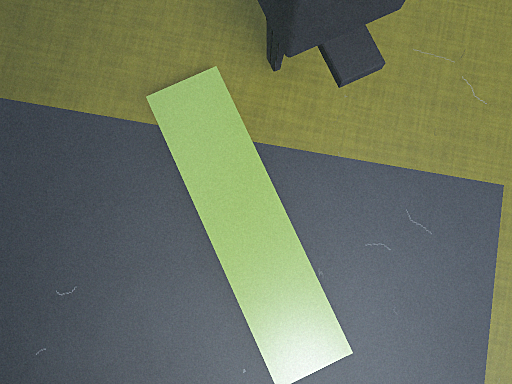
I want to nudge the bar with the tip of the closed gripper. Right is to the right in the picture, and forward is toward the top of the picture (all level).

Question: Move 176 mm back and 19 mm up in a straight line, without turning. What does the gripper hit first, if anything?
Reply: The bar
